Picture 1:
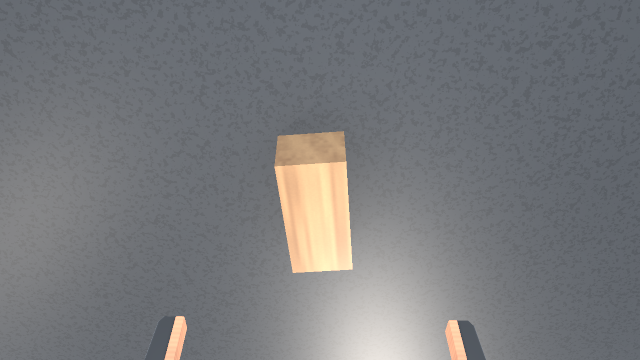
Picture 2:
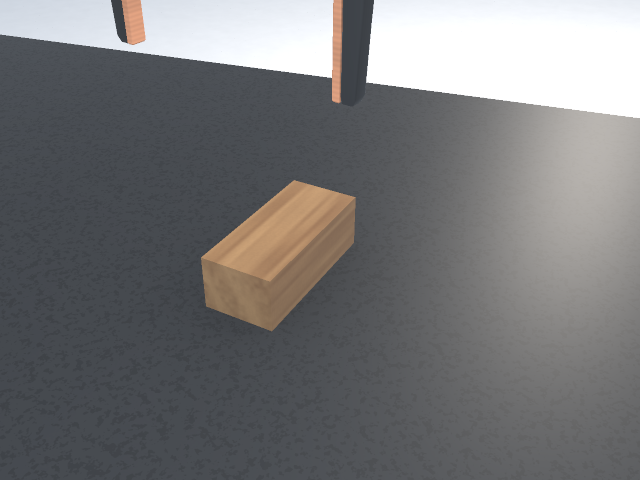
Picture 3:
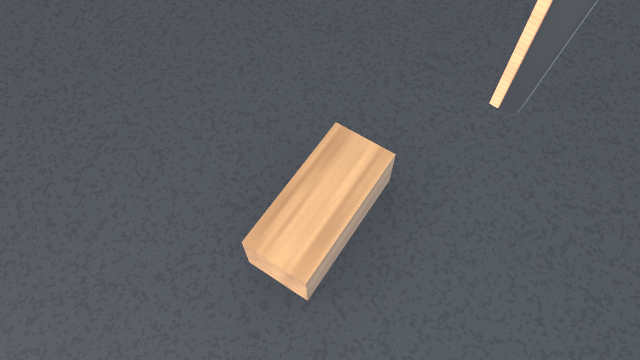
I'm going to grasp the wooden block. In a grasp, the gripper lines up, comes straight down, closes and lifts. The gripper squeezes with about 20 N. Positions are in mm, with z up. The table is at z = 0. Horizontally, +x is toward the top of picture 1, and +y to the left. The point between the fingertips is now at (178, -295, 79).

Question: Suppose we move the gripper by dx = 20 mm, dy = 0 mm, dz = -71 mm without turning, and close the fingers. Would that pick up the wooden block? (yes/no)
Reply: no

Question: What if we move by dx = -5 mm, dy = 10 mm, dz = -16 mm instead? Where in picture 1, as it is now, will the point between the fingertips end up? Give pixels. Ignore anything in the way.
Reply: (283, 285)

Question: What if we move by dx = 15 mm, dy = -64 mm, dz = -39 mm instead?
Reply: (526, 183)

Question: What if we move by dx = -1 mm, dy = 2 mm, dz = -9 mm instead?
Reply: (308, 296)

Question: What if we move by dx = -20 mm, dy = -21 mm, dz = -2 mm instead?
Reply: (387, 357)

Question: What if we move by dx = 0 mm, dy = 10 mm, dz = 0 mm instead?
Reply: (278, 323)
